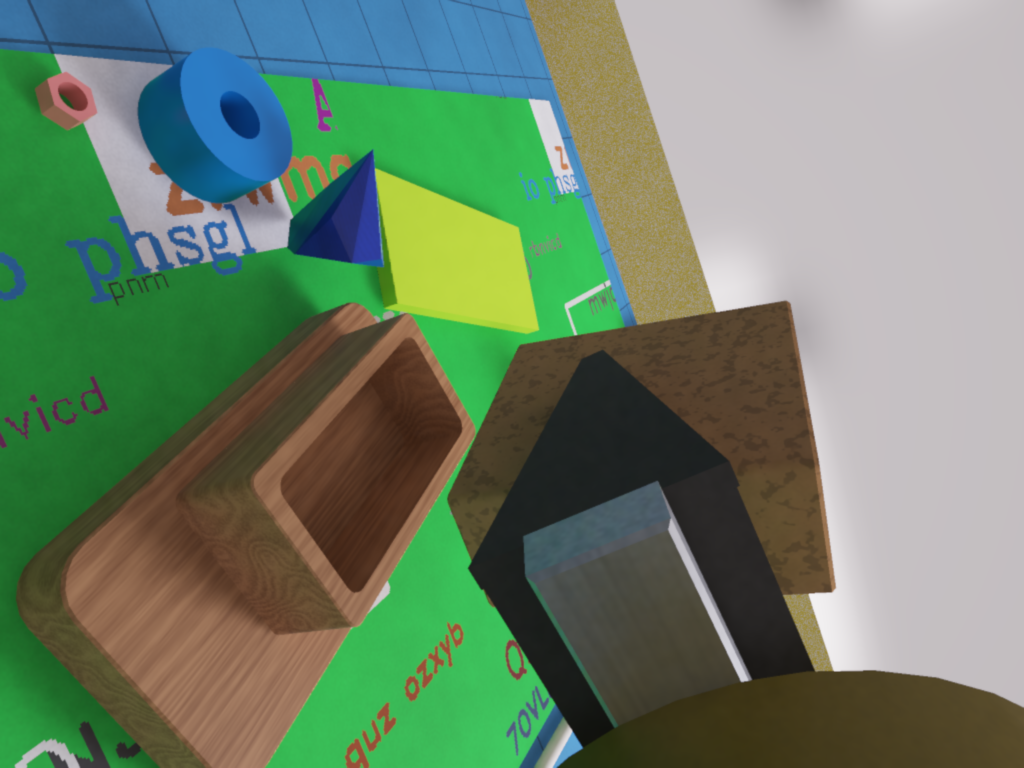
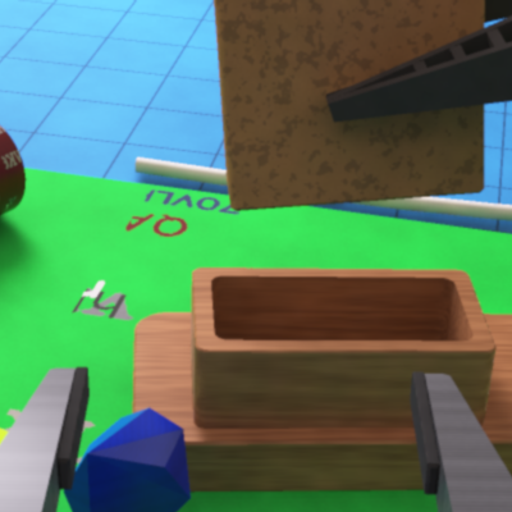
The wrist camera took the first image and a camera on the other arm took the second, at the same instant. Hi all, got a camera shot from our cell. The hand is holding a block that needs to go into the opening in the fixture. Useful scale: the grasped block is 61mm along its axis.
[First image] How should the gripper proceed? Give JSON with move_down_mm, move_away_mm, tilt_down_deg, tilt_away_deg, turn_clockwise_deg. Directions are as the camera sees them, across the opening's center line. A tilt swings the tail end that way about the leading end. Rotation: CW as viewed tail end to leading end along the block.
{"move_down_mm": -8.1, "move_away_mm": -2.6, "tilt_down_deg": -6, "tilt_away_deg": -10, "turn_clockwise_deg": 0}
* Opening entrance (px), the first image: (386, 451)
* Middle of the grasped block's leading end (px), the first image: (505, 461)
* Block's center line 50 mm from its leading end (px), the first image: (750, 434)
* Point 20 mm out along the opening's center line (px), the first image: (457, 433)
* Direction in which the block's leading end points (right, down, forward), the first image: [-0.93, 0.14, 0.34]
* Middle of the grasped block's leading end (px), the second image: (351, 186)
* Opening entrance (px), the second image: (339, 307)
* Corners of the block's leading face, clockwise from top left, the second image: (229, 179), (460, 163), (481, 192), (234, 211)
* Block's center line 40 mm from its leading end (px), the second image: (345, 16)
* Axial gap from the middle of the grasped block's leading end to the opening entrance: 0.0286 m
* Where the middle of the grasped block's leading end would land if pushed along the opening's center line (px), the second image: (342, 290)
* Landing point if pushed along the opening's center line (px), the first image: (400, 484)
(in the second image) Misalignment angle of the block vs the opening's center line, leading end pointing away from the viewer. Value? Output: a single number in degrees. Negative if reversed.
-9
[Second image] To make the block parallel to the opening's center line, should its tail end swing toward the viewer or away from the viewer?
Toward
